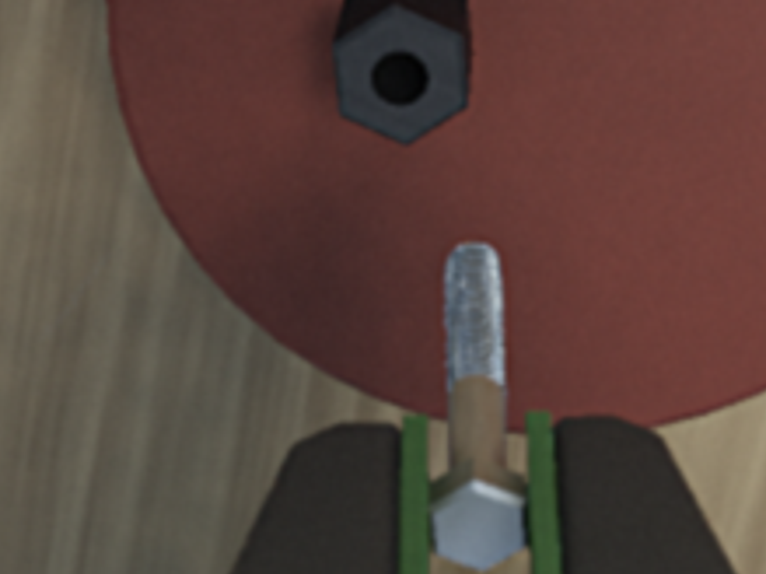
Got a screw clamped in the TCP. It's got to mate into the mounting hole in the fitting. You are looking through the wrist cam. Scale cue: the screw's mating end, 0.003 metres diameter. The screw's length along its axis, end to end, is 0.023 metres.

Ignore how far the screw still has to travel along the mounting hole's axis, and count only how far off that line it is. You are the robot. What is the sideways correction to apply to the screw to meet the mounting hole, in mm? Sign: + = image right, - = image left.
-6 mm
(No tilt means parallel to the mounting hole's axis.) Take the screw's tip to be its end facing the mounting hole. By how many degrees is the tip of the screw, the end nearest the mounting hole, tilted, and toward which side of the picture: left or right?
3.2° to the left
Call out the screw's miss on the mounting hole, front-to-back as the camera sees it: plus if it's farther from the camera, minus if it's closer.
+1 mm
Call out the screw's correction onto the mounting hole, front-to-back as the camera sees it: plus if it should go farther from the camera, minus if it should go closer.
-1 mm
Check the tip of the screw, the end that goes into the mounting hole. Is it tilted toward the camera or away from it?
Toward the camera
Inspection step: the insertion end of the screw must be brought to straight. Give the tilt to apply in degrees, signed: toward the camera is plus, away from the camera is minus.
-9.3°
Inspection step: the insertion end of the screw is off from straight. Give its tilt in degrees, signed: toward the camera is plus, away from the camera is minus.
9.3°
